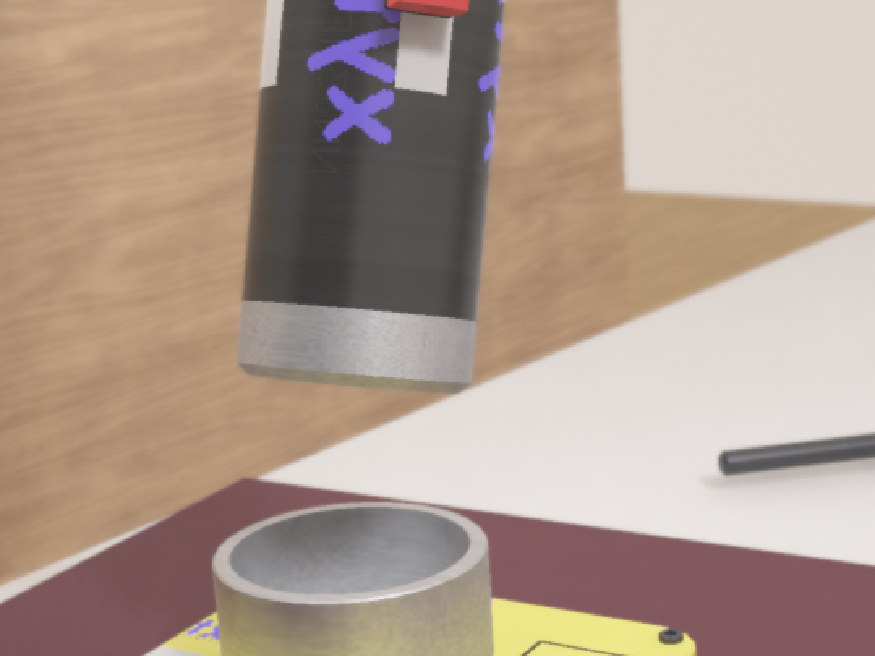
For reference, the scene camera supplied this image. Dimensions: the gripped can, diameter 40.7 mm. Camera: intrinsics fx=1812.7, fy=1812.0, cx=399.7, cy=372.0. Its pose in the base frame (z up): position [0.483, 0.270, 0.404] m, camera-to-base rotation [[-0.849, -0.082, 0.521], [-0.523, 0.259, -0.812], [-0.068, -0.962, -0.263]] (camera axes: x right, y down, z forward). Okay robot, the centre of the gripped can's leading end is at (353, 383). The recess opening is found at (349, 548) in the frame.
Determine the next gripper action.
Tilt the gripped can's rear end 9.5° left and 14.2° closer to the camera, pivoting on its lower end. Shift the gripped can 3 mm left and 7 mm farther from the camera. Then guide it straight in.
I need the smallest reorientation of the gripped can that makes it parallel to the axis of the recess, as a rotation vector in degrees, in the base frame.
[-17, 0, 0]
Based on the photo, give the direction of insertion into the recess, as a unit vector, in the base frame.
[0.00, 0.00, -1.00]
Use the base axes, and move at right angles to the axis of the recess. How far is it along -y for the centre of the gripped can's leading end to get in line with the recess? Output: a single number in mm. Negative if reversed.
4
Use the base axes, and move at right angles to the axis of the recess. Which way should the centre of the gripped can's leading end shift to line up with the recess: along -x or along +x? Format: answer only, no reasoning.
+x
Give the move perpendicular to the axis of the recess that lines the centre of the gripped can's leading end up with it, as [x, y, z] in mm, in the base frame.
[6.5, -4.3, 0.0]
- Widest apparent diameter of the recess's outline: 241 px
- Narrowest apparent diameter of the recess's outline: 85 px
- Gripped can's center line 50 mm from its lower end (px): (378, 95)
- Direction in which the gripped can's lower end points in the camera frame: [-0.09, 1.00, 0.01]
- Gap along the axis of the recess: 33 mm
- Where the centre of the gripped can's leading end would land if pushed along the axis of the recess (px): (366, 561)
